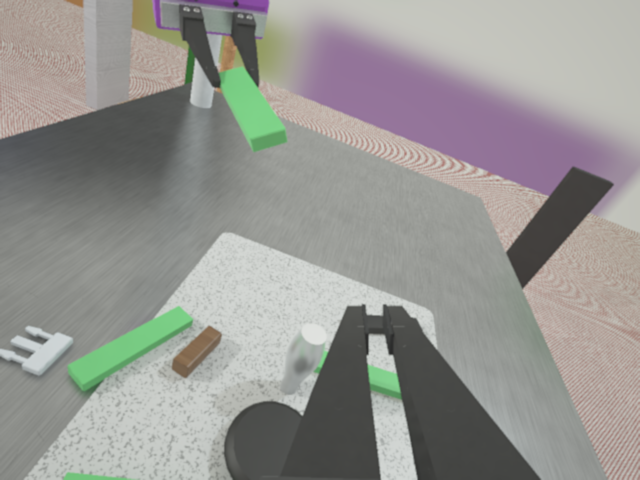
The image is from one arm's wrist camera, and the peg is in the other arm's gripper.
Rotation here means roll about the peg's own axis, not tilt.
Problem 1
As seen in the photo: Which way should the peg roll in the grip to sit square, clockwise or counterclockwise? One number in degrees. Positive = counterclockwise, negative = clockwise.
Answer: -17
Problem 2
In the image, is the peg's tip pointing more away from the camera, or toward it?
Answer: Toward
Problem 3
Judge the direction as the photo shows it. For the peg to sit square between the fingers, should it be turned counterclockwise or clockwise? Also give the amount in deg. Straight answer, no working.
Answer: Clockwise, 17°
